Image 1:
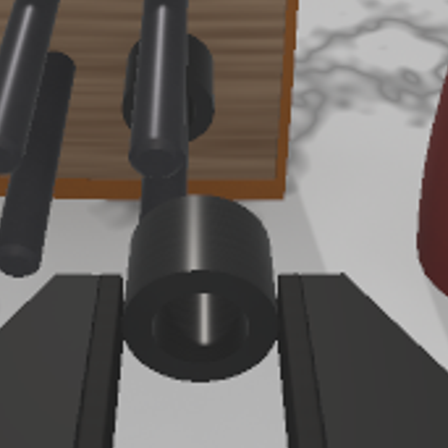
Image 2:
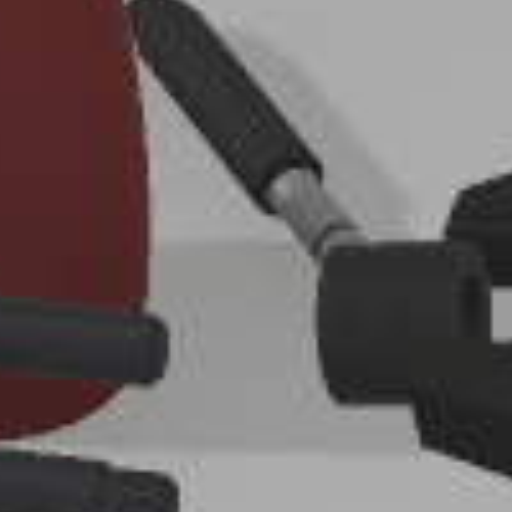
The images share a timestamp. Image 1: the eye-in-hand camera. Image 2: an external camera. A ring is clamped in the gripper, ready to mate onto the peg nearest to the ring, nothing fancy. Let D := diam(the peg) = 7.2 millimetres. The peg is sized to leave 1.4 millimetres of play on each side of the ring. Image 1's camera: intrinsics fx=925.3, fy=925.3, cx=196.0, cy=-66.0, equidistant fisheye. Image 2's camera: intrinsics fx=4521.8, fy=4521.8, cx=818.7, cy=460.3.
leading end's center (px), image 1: [200, 250]
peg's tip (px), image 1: [156, 163]
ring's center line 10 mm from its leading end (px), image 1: [200, 307]
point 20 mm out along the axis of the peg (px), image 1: [149, 283]
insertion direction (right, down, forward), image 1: [0.00, -0.48, 0.88]
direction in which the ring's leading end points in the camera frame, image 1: [0.00, -0.31, 0.95]
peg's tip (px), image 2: [164, 352]
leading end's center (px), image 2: [337, 325]
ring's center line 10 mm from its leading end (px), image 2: [438, 323]
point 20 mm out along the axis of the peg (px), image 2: [368, 376]
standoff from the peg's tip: 15.9 mm
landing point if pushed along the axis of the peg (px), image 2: [176, 306]
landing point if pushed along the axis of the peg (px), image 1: [200, 157]
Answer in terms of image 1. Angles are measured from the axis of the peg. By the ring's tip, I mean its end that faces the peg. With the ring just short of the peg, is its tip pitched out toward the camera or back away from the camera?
Back away from the camera
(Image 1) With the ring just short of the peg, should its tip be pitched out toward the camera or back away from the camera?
Out toward the camera
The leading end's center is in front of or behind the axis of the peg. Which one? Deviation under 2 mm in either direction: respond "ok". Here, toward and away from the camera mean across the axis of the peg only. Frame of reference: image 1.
ok
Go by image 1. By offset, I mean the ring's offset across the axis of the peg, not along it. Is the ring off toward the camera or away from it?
toward
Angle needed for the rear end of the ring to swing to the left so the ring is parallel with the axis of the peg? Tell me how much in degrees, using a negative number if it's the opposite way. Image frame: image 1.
0
